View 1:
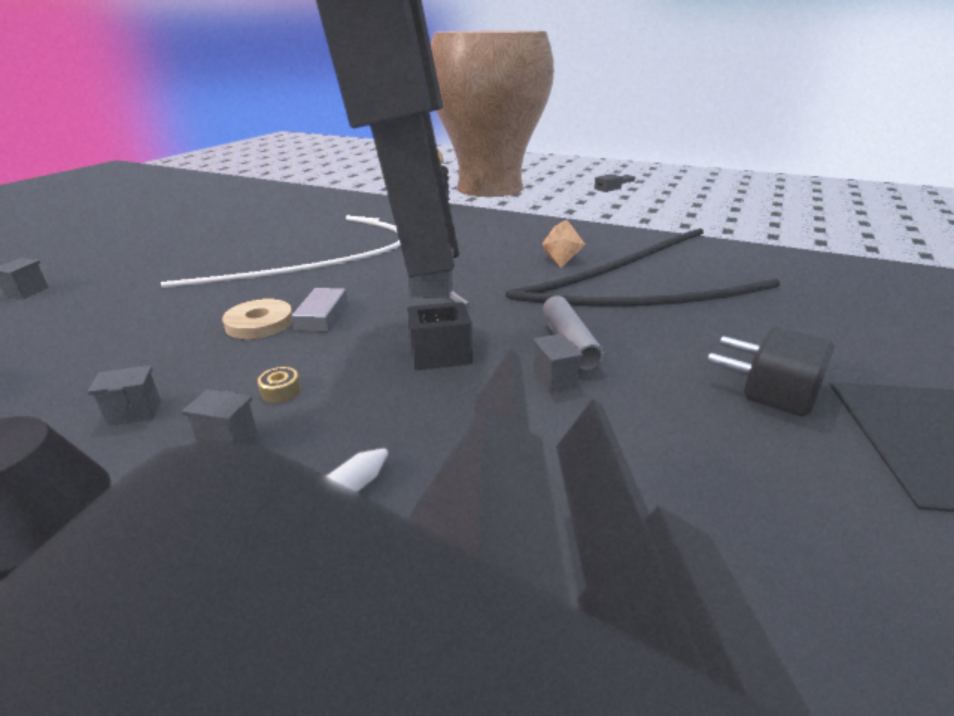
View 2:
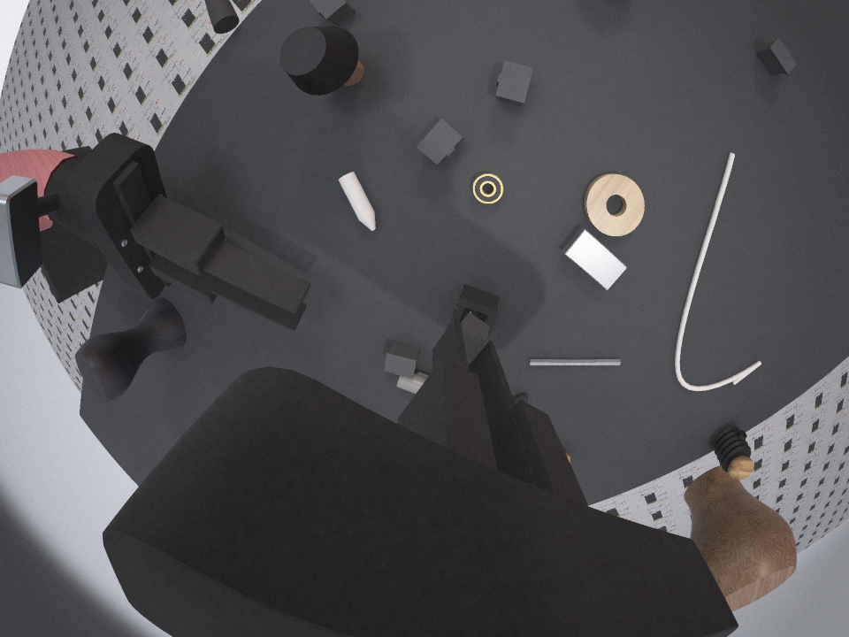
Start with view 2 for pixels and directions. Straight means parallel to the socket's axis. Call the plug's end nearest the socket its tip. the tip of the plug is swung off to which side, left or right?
right

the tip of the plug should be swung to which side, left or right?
left

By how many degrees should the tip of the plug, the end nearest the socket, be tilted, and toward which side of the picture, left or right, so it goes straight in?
4° to the left

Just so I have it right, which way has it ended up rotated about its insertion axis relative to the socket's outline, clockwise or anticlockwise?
Clockwise

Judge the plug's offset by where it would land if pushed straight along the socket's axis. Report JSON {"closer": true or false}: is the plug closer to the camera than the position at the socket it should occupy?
{"closer": true}

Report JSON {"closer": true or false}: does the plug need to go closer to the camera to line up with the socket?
{"closer": false}
